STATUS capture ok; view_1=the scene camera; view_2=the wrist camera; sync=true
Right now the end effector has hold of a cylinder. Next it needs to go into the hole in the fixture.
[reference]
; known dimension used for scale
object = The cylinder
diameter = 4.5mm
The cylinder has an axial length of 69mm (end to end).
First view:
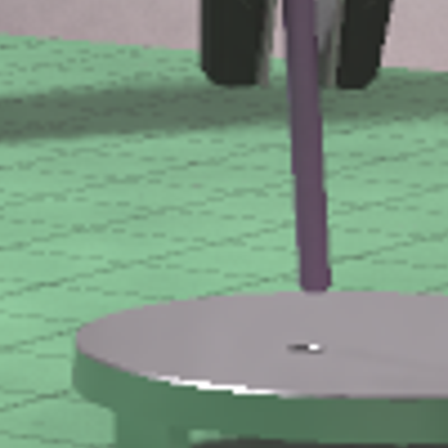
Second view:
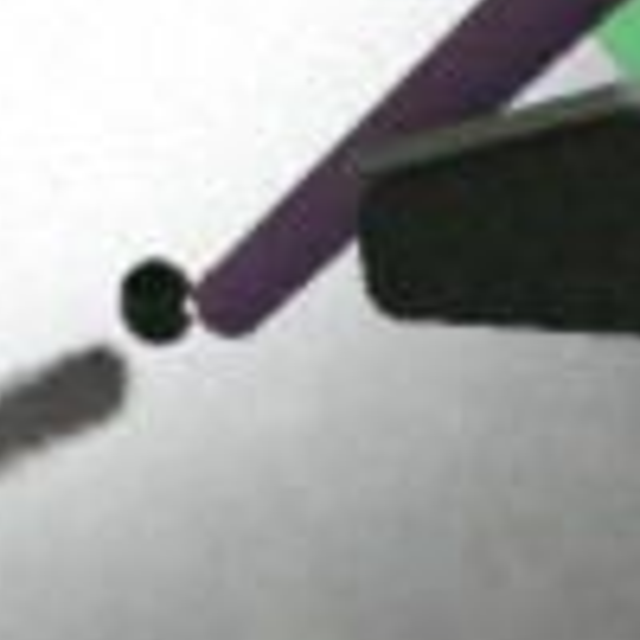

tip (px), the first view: (315, 289)
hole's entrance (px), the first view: (305, 349)
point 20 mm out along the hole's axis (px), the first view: (307, 205)
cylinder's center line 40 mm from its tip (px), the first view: (299, 19)
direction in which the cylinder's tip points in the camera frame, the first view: [0.09, 0.93, 0.35]
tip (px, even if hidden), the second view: (226, 305)
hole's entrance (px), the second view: (157, 301)
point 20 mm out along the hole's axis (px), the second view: (338, 253)
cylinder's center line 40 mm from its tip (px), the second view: (495, 52)
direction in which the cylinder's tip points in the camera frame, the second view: [-0.16, 0.23, 0.96]
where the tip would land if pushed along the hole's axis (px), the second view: (156, 323)
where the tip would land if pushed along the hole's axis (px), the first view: (314, 348)

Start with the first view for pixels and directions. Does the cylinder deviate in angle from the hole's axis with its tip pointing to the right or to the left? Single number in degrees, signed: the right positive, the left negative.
+4

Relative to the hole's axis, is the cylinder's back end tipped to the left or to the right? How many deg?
left, 4 degrees

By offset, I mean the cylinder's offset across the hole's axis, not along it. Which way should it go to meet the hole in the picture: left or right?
Left

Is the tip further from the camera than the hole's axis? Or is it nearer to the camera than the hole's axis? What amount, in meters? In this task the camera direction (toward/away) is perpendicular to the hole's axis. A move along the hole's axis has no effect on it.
0.000 m

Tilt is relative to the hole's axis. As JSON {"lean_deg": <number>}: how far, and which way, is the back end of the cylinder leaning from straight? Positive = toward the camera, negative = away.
{"lean_deg": 14}

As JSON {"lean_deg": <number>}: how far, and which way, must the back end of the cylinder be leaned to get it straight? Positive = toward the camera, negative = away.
{"lean_deg": -14}
